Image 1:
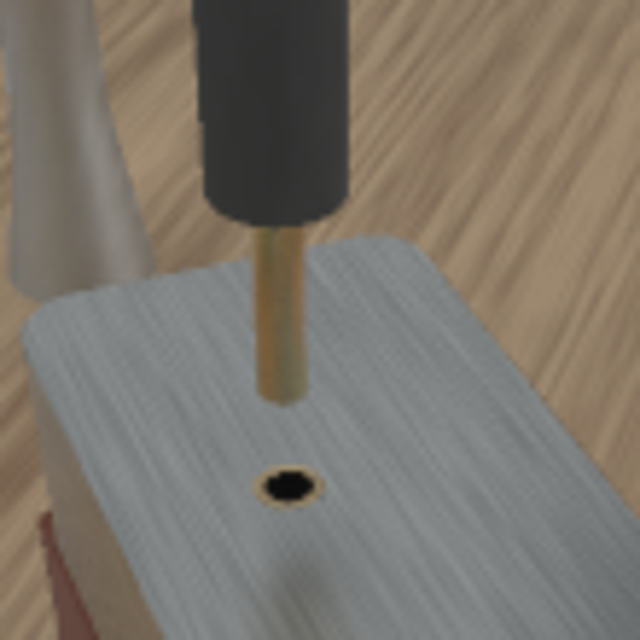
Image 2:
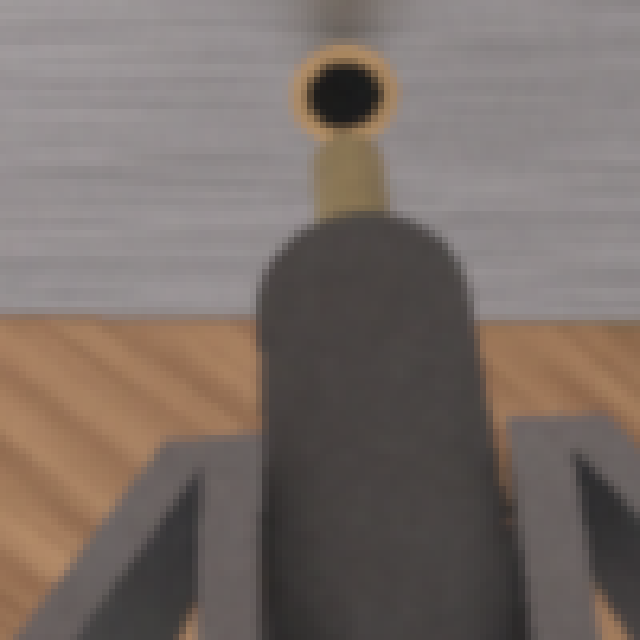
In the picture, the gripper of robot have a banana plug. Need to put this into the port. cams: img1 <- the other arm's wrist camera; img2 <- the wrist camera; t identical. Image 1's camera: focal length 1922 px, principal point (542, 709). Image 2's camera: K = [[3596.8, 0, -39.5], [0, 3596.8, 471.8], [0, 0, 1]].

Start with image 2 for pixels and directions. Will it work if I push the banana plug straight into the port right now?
Yes. It's lined up and straight, so push it straight in.
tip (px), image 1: (282, 395)
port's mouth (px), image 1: (289, 486)
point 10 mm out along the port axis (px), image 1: (281, 384)
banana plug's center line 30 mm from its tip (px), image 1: (271, 33)
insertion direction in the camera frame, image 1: [-0.03, 0.73, 0.69]
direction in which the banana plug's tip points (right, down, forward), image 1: [-0.07, 0.72, 0.69]
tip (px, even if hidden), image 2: (347, 163)
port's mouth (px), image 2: (344, 95)
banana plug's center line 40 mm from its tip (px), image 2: (387, 528)
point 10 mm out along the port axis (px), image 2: (347, 171)
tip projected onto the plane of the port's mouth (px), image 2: (344, 95)
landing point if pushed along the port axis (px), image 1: (289, 487)
